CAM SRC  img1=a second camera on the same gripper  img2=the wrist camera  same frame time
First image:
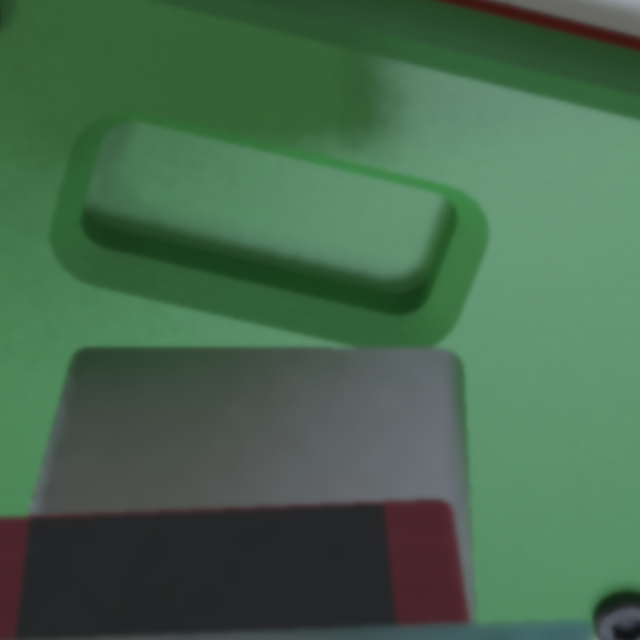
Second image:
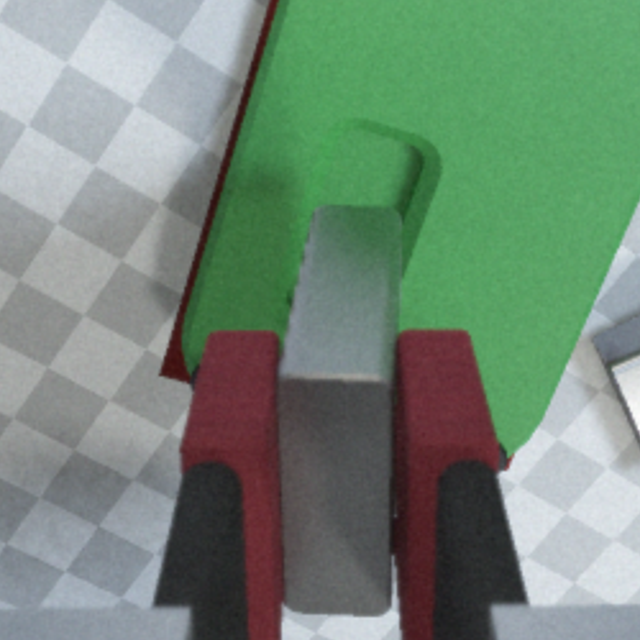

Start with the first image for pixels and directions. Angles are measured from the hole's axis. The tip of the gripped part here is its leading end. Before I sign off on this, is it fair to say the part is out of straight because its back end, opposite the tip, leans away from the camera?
No

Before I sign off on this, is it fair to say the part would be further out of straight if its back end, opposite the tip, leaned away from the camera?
No

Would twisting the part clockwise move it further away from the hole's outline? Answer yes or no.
No

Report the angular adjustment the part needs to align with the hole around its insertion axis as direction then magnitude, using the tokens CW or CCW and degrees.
CW 18

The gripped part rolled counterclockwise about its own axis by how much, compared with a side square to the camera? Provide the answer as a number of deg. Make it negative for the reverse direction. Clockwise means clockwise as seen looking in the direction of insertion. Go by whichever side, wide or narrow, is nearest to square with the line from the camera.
7
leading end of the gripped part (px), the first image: (267, 407)
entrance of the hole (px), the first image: (268, 237)
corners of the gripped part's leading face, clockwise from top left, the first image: (67, 343), (464, 345), (464, 471), (79, 467)
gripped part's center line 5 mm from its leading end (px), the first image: (261, 457)
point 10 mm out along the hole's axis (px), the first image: (269, 323)
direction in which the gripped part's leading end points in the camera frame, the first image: [0.09, -0.39, 0.92]
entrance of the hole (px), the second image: (354, 238)
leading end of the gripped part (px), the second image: (356, 307)
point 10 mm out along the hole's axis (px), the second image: (354, 272)
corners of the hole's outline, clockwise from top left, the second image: (343, 129), (430, 155), (363, 339), (281, 316)
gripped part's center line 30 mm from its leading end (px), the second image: (336, 496)
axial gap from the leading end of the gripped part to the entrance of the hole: 18.4 mm
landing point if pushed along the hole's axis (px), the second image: (354, 239)
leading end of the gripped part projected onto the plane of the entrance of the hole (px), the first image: (266, 237)
